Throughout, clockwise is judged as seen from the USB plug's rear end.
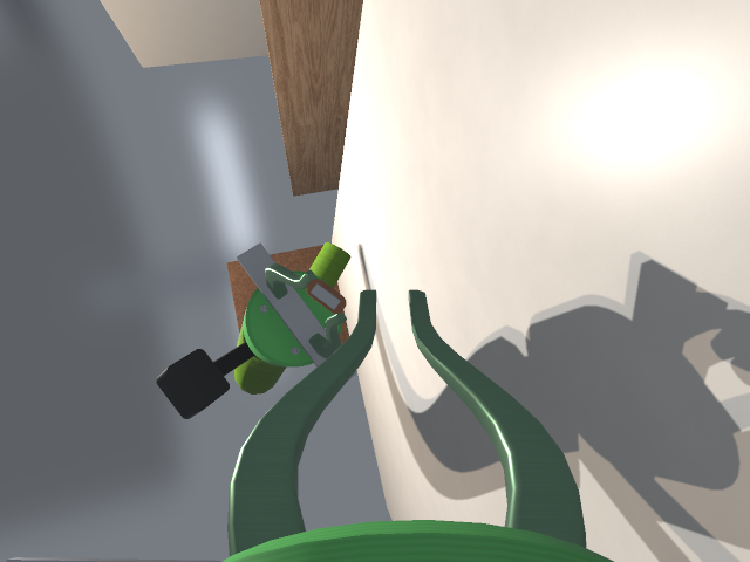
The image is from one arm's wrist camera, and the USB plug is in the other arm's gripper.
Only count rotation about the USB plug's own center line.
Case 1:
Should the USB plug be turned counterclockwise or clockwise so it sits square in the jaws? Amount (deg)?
Counterclockwise, 17°
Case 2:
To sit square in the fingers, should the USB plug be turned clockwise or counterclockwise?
Counterclockwise
